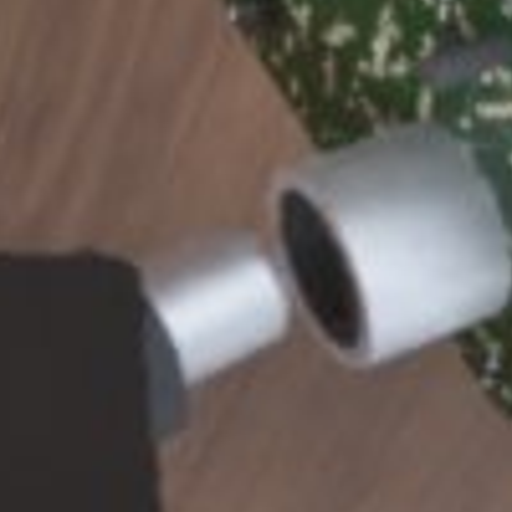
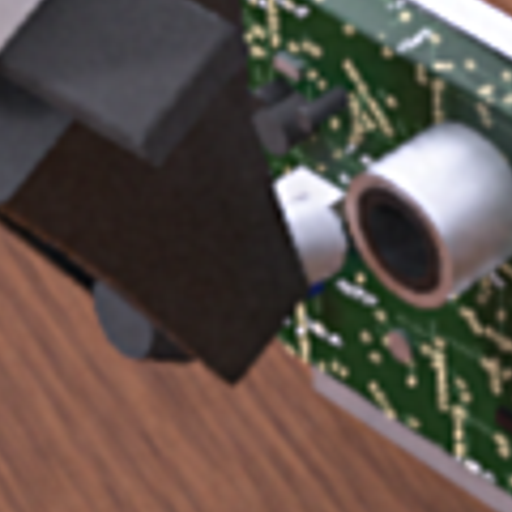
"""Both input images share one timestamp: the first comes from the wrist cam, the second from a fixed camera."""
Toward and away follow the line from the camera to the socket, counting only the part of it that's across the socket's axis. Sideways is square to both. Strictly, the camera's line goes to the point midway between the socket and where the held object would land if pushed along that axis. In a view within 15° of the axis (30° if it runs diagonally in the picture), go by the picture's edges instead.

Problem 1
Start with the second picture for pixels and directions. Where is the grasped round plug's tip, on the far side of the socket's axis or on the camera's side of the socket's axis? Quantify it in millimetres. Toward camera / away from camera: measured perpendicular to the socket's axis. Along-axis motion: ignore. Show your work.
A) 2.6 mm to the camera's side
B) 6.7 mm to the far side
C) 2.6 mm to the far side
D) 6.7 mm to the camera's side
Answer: The second picture: tip at [325, 230], socket at [399, 240]
The first picture: tip at [262, 274], socket at [318, 269]
Let g be the gap along the axis, d the offset away from the second picture's camera, and s the offset downward in the second picture
s ≈ -6.7 mm
In the second picture it looks 7.6 mm out along the axis: 0.86 g + 0.5 d = 7.6
In the first picture it looks -1.3 mm across the axis (down is positive): -0.98 d - 0.19 s = -1.3
Solving: g = 7.3 mm, d = 2.6 mm
Answer: C
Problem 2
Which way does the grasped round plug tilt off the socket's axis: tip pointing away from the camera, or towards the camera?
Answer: away
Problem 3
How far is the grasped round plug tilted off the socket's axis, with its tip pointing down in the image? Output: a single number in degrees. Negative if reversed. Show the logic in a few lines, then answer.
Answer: Tip at [325, 230]
30 mm back along its center line: [154, 302]
If it were straight, that would be at [161, 338]
The difference has a component of 33.6 px up in the image
At about 7.5 px/mm, that's 33.6 / 7.5 = 4.5 mm
Its tail end leans asin(4.5 / 30) = 9° that way, so its tip points down in the image
Answer: 9
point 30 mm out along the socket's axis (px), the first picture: [18, 368]
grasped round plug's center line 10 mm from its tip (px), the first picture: [168, 321]
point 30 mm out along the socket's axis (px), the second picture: [237, 348]
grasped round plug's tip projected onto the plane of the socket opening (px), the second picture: [364, 205]
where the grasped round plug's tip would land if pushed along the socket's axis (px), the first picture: [335, 248]
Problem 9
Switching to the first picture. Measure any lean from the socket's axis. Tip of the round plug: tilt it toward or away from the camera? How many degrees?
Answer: Toward, 7°
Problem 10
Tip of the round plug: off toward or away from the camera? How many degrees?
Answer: Away, 7°
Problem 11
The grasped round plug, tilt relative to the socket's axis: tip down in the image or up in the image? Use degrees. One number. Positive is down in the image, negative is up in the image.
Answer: -8
